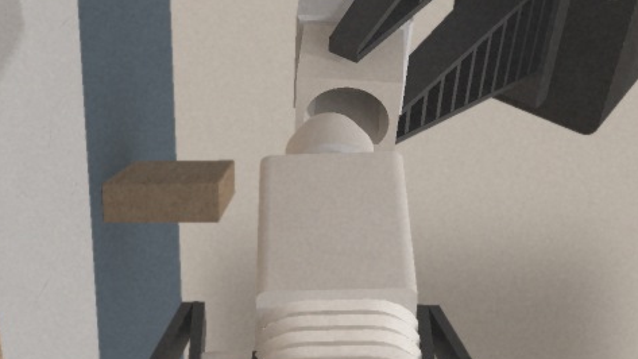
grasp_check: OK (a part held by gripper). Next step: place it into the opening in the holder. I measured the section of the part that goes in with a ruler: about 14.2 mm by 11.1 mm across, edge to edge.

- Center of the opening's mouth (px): [346, 122]
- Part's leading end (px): [328, 136]
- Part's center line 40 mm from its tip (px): [336, 330]
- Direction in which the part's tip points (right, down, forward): [0.04, -0.76, 0.65]
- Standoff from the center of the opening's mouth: 13.5 mm
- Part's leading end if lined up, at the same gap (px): [341, 172]

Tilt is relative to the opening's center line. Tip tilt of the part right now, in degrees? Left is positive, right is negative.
+5°

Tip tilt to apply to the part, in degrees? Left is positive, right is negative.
-5°

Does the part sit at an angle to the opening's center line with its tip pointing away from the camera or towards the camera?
Towards

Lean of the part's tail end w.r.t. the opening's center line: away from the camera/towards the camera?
Away

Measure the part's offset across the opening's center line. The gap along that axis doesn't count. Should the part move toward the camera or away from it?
away

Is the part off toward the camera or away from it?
toward

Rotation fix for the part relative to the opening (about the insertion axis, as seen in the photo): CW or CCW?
CW
